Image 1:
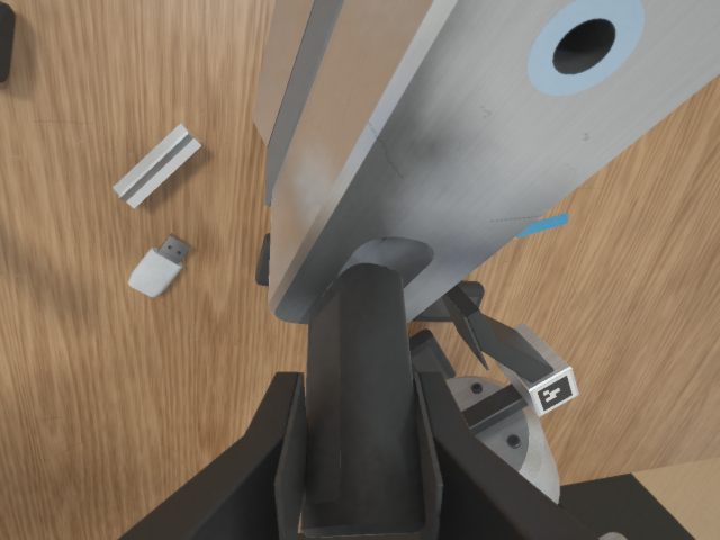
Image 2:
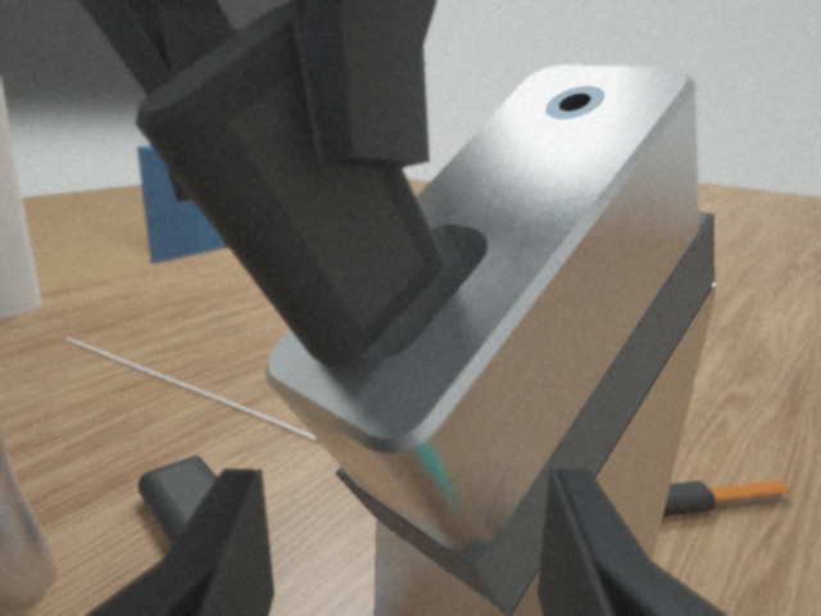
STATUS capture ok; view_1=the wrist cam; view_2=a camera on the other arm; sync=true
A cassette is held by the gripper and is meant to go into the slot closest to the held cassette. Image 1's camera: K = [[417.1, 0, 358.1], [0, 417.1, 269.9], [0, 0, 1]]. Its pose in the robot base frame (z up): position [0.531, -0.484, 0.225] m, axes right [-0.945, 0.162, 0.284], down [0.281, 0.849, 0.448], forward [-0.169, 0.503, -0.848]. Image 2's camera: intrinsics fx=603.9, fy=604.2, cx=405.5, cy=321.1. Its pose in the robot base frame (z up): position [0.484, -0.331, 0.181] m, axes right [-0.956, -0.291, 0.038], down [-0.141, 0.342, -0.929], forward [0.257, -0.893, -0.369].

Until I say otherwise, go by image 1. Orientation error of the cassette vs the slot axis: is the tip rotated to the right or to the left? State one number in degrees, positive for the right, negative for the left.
+3

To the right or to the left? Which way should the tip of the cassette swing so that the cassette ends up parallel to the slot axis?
Left

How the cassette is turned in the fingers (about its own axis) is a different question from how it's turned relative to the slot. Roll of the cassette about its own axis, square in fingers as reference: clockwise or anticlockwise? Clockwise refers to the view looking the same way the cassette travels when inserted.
Clockwise

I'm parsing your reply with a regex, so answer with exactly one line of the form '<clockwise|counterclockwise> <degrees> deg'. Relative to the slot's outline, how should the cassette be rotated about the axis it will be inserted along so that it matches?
counterclockwise 3 deg

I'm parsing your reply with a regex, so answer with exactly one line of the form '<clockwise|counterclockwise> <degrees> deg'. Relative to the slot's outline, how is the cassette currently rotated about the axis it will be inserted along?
clockwise 3 deg

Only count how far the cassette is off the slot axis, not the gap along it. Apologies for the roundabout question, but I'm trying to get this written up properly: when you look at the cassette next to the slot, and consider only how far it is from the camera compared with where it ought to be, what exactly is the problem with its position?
It's too far from the camera

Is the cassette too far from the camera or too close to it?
Too far from the camera, by 5.0 mm.

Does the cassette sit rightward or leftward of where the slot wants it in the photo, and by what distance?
Leftward, 5.3 mm

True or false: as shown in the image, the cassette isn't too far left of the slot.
False

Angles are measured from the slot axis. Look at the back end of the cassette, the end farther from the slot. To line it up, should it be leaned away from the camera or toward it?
Away

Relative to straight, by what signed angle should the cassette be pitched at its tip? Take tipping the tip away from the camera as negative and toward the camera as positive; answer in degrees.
+2°
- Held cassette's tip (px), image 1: (352, 294)
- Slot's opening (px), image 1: (373, 279)
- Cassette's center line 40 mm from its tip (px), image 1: (357, 480)
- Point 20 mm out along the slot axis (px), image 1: (383, 364)
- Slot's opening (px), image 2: (413, 286)
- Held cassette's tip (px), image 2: (379, 307)
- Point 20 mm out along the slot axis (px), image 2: (370, 202)
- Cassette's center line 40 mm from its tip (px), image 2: (262, 111)
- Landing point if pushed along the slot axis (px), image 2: (380, 309)
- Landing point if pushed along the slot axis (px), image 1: (352, 292)
